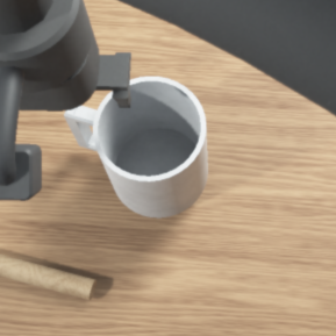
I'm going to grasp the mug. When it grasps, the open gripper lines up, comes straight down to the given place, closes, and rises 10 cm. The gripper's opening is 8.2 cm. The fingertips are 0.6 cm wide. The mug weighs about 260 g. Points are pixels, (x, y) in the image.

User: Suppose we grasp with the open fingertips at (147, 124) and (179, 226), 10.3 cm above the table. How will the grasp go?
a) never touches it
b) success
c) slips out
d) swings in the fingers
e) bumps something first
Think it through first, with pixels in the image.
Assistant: Way in: clear.
Between the pads: nothing. They close 0.4 cm short of it.
Answer: a
